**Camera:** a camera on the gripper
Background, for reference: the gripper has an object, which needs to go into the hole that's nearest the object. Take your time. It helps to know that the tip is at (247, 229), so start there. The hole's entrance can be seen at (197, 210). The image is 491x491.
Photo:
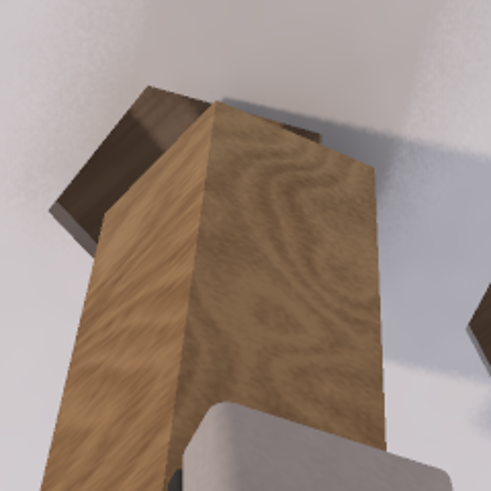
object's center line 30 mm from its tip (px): (233, 380)
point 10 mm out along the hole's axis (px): (197, 262)
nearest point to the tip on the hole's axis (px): (197, 226)
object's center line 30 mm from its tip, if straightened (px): (254, 406)
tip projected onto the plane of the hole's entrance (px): (246, 213)
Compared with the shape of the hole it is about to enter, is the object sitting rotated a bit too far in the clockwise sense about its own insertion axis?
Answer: Yes
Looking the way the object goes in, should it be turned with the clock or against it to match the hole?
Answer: Against it
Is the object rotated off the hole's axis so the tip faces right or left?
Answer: right
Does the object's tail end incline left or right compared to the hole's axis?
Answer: left
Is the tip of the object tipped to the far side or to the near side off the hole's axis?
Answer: far side
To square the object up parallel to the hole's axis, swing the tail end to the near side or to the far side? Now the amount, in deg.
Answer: far side, 6°
